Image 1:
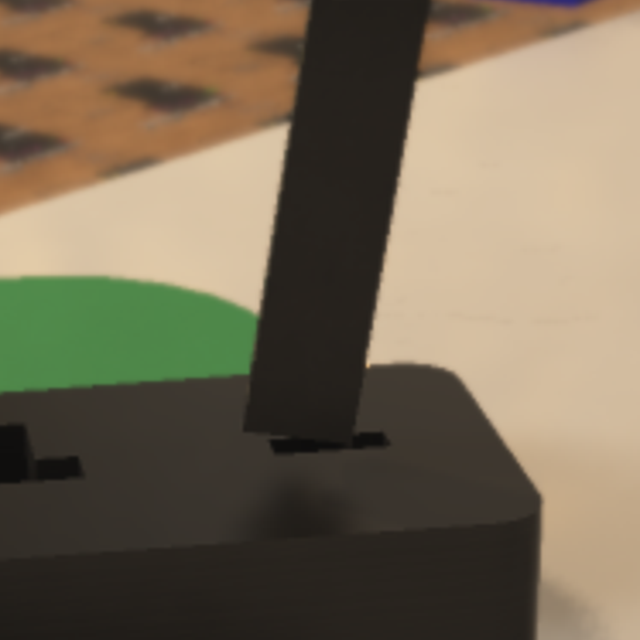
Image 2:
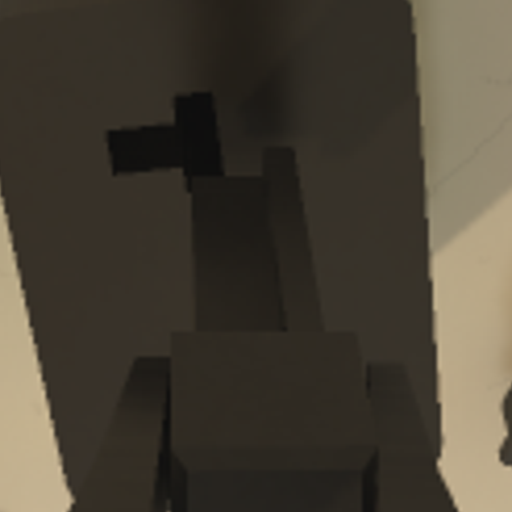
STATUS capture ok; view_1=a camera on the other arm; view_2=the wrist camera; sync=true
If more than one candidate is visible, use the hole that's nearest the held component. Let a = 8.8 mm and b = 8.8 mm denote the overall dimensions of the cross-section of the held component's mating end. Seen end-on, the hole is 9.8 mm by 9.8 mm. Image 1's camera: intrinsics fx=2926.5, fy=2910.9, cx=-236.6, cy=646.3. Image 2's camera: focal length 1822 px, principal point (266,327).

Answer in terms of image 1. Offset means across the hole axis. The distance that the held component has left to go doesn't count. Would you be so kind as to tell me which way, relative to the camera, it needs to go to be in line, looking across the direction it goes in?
Away from the camera
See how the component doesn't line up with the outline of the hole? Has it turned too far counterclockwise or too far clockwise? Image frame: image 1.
clockwise
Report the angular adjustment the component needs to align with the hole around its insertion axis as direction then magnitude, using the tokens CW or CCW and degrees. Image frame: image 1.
CCW 7
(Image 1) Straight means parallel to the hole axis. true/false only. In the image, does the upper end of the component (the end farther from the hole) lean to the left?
false
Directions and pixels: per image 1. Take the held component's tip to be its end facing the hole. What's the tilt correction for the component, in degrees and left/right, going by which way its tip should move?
9° right
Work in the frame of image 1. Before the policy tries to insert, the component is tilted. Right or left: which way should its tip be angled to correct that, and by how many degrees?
Right, 9 degrees
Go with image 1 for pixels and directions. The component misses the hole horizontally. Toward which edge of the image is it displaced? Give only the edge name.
left
